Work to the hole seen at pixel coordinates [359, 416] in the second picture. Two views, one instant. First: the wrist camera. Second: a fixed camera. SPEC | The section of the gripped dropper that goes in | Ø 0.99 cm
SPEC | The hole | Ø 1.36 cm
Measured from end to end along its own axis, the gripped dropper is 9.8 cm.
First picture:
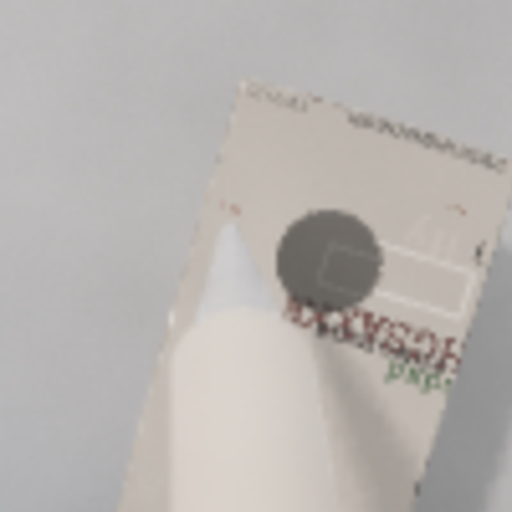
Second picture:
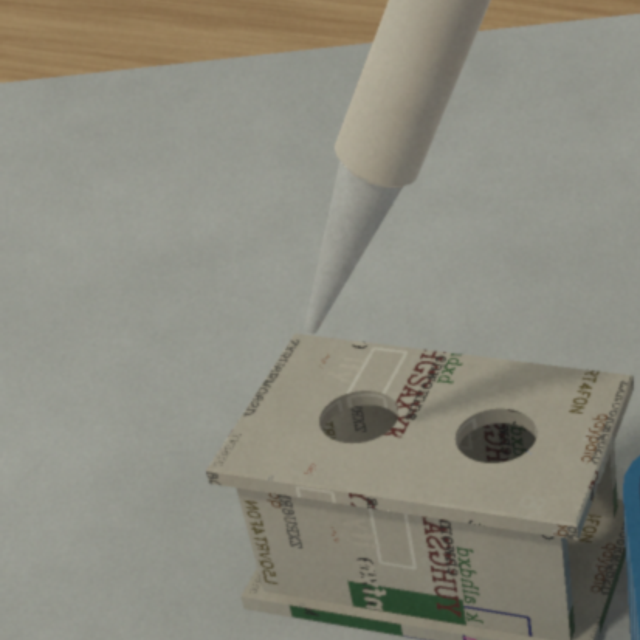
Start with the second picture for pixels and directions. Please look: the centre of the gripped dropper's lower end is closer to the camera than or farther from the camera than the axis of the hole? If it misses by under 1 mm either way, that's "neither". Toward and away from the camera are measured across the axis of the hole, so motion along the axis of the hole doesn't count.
Closer
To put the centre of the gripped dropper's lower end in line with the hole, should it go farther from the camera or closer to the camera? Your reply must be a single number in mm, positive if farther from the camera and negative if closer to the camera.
11.6
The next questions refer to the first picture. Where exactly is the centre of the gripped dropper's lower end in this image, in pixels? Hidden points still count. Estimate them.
(230, 231)
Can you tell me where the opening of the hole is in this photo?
(329, 261)
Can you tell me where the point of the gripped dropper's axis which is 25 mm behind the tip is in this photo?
(239, 338)
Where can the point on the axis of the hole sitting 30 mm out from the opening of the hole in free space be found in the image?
(348, 252)
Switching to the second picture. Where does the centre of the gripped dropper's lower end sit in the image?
(310, 329)
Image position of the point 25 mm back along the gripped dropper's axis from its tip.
(362, 196)
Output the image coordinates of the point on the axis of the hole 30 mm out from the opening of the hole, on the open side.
(331, 271)
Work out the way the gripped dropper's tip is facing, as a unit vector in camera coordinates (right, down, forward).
[-0.38, 0.75, 0.54]
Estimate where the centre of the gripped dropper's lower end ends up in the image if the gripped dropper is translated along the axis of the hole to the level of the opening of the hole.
(339, 467)
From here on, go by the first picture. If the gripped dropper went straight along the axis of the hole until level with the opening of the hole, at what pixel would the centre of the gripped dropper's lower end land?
(231, 244)
